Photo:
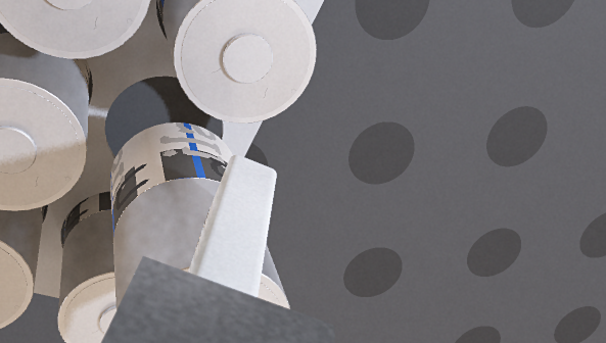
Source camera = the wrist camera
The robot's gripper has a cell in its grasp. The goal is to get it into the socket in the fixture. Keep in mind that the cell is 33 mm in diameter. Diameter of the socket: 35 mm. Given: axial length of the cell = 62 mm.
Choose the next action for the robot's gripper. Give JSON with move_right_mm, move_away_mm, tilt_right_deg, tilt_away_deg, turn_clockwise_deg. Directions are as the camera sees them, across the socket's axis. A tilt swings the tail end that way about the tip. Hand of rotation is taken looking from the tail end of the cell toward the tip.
{"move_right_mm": -0.2, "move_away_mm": 0.3, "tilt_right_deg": 0, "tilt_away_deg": 0, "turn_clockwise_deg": 0}
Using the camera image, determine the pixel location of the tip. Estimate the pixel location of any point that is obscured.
(175, 179)
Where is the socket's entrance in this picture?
(165, 131)
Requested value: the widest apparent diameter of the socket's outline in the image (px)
118
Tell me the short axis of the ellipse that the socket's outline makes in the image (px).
105
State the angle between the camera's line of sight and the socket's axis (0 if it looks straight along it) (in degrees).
25
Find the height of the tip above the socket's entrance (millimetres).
30.3
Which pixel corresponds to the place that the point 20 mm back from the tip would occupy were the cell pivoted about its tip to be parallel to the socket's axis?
(183, 219)
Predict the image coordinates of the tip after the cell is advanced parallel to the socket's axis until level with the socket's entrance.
(165, 130)
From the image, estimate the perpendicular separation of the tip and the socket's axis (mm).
0.3
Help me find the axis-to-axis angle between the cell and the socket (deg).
1
